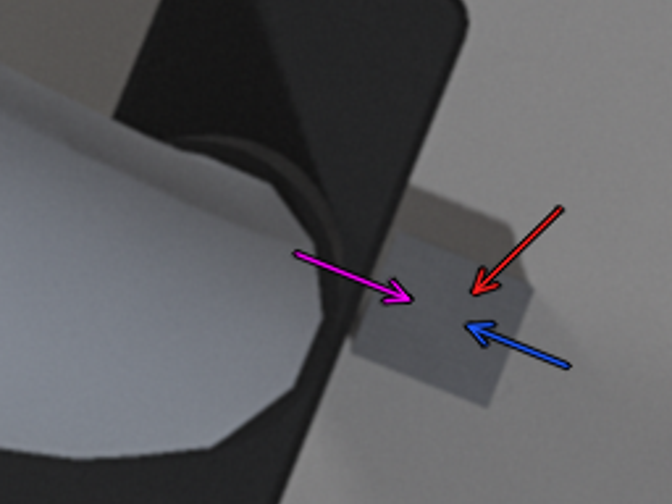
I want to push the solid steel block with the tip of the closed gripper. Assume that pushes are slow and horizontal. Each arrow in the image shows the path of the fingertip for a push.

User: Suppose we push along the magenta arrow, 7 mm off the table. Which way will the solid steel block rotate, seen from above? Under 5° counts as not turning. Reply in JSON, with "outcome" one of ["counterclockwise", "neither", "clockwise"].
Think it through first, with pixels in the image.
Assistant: The push goes from (296, 253) to (408, 299).
In the image, it goes mostly right.
The center of mass is at (441, 315).
The push's line passes through the center of mass.
Pushing right, through the center of mass, slides it with almost no turn.
Answer: {"outcome": "neither"}
